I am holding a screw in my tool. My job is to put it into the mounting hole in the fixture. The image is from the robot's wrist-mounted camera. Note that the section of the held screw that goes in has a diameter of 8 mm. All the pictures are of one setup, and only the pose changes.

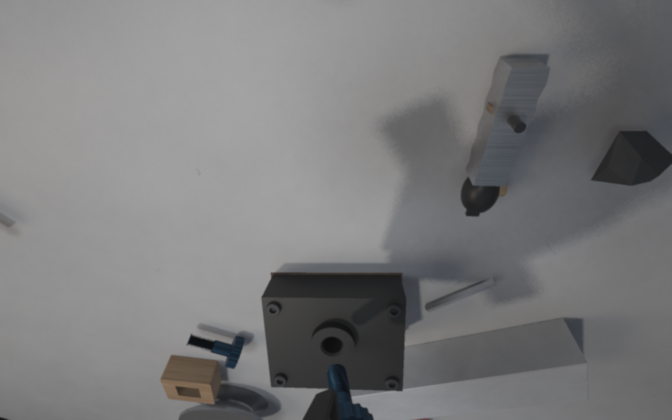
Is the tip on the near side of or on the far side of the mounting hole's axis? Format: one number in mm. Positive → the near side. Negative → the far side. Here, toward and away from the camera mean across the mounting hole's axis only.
3.2
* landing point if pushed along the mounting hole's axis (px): [338, 341]

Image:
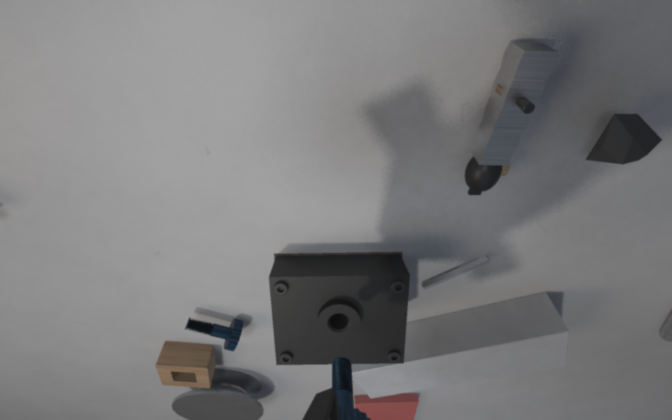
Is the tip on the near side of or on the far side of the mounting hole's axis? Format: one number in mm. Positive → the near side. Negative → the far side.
0.3
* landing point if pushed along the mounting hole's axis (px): [339, 322]
